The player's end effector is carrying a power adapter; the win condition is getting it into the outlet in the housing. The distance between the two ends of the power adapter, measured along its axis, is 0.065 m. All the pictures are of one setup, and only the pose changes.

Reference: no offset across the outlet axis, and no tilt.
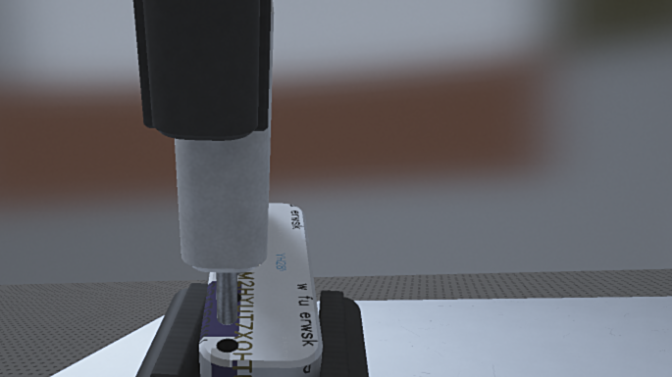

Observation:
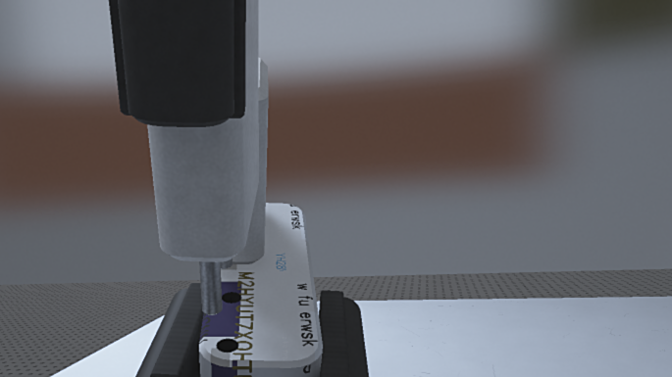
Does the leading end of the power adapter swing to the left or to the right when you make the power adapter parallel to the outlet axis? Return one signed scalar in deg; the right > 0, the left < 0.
-1
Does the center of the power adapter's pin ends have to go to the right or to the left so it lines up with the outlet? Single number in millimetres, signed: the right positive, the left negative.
+2
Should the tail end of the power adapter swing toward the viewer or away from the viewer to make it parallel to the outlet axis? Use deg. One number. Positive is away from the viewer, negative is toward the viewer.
0
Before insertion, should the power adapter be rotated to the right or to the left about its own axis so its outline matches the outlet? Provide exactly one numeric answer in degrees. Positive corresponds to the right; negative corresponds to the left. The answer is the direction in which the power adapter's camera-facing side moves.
+4
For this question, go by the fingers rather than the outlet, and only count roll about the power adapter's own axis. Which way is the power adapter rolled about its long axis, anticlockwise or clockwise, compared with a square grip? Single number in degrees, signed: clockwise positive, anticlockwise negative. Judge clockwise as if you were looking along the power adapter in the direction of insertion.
+4
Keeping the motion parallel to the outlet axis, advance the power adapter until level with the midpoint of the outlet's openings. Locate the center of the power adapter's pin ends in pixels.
(219, 316)

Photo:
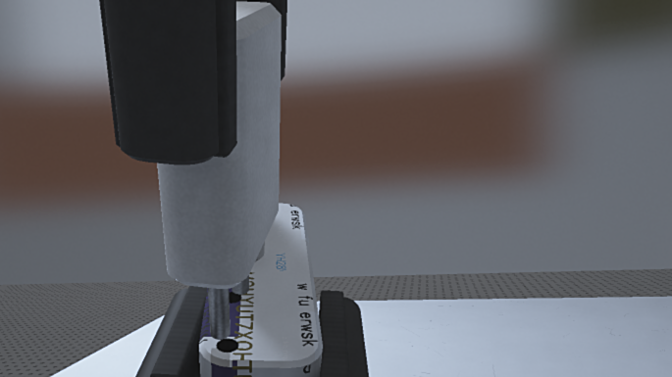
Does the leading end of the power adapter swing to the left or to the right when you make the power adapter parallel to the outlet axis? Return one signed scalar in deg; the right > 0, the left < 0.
-1
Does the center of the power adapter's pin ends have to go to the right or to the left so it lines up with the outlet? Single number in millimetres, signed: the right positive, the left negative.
0
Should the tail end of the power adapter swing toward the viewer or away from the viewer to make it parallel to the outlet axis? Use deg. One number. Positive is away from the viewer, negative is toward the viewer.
-2
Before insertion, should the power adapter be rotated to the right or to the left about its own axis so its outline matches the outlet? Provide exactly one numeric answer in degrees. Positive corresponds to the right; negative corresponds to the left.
+12
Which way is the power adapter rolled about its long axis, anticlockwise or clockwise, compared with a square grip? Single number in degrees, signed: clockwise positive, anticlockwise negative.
+1
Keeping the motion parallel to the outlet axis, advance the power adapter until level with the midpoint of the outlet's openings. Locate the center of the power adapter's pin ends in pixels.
(231, 320)

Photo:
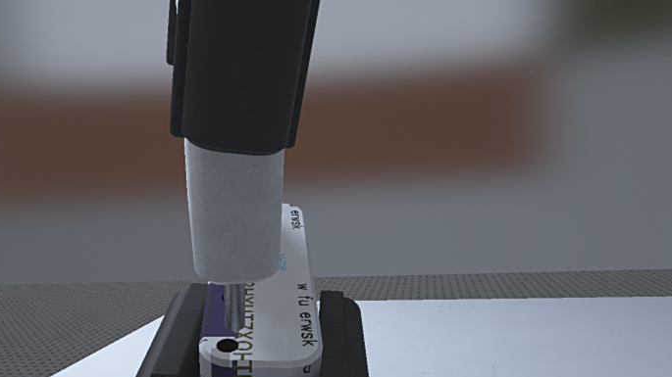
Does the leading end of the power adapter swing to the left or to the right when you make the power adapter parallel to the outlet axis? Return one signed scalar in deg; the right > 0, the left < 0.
0
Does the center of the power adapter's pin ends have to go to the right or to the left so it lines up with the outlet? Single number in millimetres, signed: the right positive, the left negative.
0
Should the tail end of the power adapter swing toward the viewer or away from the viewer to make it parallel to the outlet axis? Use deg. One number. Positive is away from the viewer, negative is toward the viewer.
+2
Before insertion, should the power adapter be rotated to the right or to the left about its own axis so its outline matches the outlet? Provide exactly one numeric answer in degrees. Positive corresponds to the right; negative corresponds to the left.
-9
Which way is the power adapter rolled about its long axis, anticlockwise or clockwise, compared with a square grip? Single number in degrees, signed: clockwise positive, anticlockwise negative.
0
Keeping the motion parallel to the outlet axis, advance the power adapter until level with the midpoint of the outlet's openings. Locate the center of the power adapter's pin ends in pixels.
(230, 320)
